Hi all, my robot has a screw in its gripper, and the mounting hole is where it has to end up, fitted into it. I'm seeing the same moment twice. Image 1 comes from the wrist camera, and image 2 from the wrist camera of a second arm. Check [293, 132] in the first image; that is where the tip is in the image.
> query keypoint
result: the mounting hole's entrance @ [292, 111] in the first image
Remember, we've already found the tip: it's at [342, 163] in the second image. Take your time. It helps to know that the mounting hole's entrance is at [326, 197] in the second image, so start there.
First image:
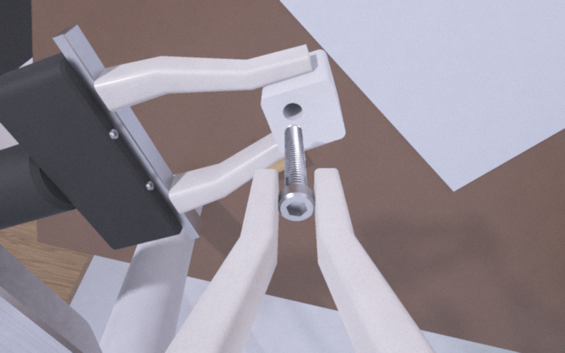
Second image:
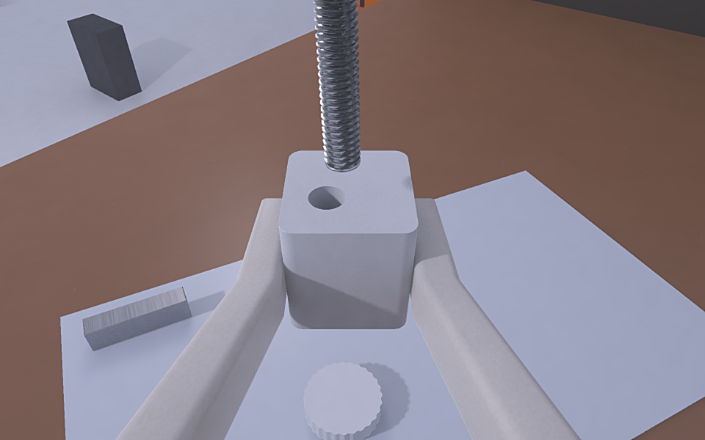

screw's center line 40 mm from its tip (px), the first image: [296, 190]
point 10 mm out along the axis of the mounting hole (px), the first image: [292, 123]
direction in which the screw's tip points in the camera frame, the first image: [0.01, -0.59, 0.81]
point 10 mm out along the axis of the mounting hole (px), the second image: [325, 162]
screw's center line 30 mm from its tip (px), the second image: [336, 22]
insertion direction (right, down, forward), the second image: [0.00, 0.75, 0.66]
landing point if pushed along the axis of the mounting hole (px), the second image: [343, 200]
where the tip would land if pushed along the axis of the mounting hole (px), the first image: [293, 119]
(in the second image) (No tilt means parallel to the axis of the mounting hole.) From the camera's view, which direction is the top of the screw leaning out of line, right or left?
Left
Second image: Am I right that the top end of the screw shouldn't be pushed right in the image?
No
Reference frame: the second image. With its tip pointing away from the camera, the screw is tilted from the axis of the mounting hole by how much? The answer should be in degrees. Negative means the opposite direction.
-1
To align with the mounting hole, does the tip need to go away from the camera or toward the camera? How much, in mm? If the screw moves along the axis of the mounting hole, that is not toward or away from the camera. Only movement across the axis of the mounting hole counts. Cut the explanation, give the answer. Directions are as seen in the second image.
away, 1 mm
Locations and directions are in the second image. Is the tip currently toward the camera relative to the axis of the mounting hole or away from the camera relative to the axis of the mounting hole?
toward
